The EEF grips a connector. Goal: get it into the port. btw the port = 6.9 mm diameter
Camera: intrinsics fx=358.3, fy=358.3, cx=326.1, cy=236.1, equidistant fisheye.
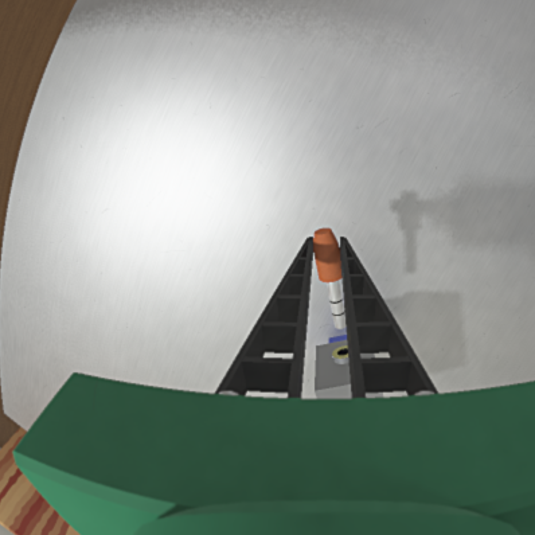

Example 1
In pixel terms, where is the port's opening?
x=343, y=352
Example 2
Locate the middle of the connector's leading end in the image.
x=341, y=326
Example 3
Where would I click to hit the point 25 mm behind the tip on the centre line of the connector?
x=333, y=285
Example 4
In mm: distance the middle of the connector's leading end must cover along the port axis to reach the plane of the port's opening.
13.8 mm
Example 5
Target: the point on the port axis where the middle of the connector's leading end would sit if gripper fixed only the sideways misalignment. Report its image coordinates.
x=337, y=329
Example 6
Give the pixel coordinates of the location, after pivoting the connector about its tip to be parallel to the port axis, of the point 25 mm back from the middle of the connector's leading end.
x=330, y=282
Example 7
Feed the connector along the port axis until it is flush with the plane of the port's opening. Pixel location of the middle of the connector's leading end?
x=346, y=348
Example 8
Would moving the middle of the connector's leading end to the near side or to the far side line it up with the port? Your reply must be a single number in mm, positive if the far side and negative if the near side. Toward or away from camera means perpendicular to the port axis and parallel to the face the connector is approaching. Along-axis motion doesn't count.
-2.6
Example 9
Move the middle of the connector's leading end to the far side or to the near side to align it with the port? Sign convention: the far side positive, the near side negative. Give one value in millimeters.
-2.6
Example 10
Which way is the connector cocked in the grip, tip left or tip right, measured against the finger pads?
Right
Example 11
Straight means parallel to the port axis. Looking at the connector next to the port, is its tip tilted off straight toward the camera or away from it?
Its tip is tilted off away from the camera.
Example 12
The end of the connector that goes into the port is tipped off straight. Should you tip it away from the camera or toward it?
toward
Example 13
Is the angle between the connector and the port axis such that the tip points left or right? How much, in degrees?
Left, 2°
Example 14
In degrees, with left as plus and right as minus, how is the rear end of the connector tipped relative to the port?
-2°
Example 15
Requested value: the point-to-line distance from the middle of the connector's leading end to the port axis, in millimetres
3.3 mm
